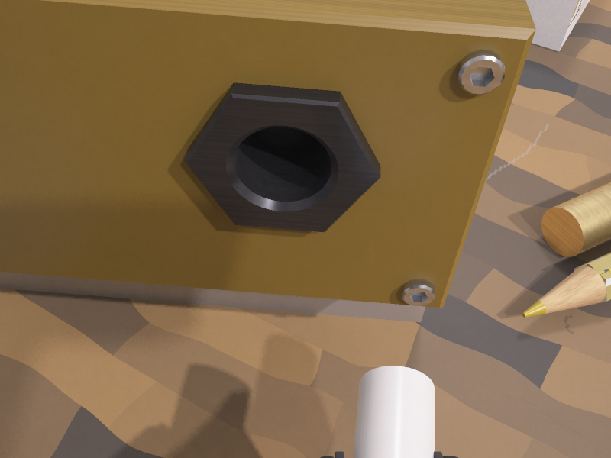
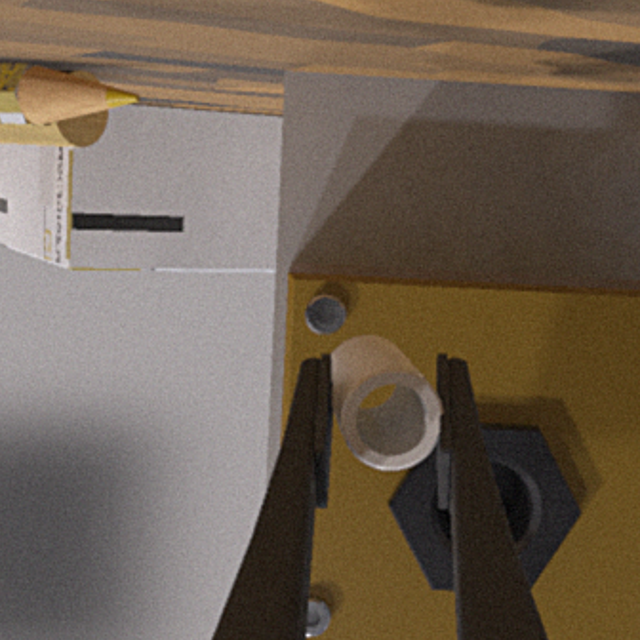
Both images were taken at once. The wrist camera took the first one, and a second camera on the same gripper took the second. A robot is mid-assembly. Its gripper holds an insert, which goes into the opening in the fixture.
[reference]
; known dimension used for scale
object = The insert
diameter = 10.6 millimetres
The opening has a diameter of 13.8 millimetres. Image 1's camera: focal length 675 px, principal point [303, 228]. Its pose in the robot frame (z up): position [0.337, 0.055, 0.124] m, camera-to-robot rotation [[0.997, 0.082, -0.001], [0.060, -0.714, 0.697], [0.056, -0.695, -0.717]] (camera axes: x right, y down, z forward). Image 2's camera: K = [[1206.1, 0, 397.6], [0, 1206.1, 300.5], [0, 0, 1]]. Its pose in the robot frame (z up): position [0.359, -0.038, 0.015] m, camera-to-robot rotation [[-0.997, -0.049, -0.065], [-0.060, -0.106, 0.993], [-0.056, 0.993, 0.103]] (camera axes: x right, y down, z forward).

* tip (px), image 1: [396, 387]
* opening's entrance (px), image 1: [282, 171]
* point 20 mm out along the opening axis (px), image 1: [268, 280]
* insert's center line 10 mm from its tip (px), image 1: [393, 452]
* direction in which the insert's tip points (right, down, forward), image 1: [0.13, -0.70, 0.70]
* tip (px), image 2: [366, 378]
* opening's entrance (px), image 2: [486, 510]
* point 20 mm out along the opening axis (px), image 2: [507, 555]
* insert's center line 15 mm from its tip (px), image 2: [381, 401]
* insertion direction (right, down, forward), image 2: [-0.06, -0.11, 0.99]
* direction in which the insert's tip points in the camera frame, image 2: [-0.13, -0.11, 0.98]
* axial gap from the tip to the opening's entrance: 20 mm
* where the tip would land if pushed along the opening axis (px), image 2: [362, 353]
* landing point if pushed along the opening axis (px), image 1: [392, 280]
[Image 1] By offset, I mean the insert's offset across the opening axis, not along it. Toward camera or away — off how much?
23 mm away from the camera.
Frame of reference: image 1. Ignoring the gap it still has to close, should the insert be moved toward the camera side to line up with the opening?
Yes
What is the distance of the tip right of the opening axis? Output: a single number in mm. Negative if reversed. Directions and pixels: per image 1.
17
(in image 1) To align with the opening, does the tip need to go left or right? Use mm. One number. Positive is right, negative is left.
-17
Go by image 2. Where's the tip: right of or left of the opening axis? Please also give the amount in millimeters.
17 mm left
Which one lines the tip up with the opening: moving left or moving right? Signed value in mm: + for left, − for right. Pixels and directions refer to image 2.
-17
